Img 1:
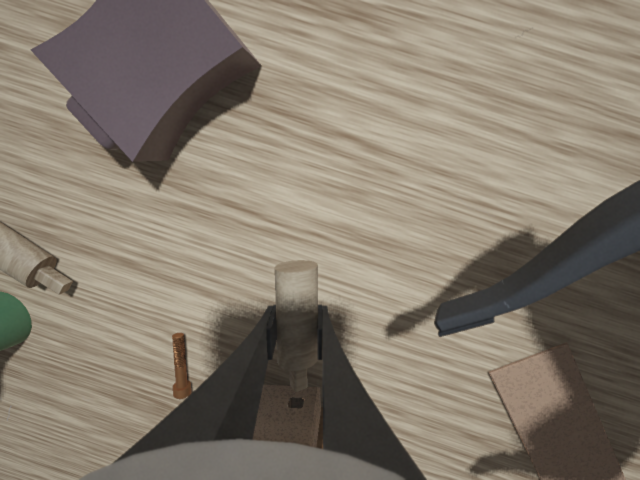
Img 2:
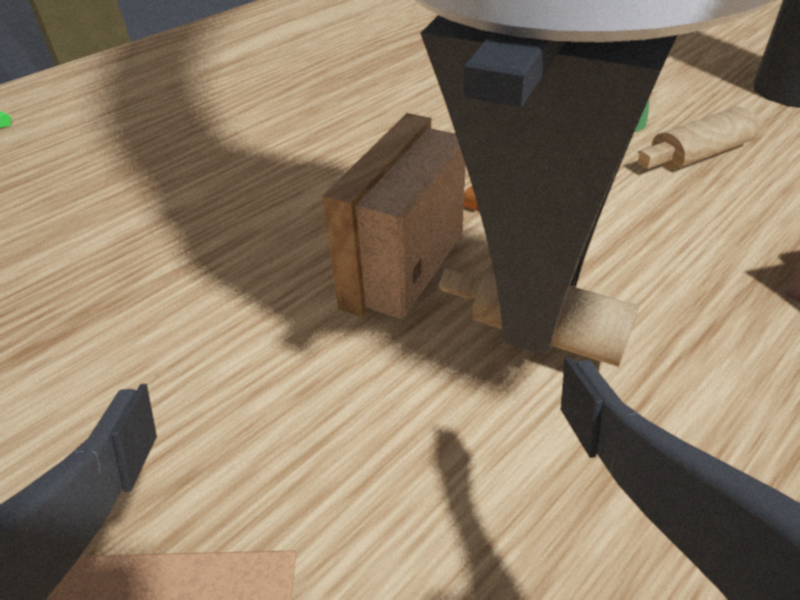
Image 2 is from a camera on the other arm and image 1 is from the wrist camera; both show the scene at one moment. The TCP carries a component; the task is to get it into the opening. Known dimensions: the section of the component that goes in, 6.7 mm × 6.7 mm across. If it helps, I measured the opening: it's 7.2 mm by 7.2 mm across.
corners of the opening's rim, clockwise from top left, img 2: (421, 257), (422, 273), (413, 285), (412, 269)
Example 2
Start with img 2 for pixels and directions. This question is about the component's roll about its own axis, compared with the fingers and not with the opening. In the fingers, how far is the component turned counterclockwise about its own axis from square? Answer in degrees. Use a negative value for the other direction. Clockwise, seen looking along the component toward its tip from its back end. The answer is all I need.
+31
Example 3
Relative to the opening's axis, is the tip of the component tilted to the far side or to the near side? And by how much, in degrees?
far side, 1°
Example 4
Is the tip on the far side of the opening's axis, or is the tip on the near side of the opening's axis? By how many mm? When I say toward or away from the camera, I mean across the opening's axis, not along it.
near side, 2 mm
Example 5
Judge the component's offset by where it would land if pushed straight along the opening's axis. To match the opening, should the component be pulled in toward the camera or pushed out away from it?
Pushed out
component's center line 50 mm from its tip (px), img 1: (296, 288)
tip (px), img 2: (443, 279)
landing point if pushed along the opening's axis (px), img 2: (415, 270)
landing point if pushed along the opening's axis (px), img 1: (299, 405)
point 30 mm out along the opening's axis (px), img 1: (294, 347)
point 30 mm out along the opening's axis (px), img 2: (501, 296)
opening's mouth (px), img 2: (417, 271)
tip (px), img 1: (298, 386)
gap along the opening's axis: 11 mm
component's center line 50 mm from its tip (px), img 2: (594, 325)
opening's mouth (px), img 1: (296, 402)
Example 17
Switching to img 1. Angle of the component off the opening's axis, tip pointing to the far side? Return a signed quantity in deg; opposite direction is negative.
+1
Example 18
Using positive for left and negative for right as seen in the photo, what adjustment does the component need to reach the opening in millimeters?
+1 mm
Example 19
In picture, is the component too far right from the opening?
Yes
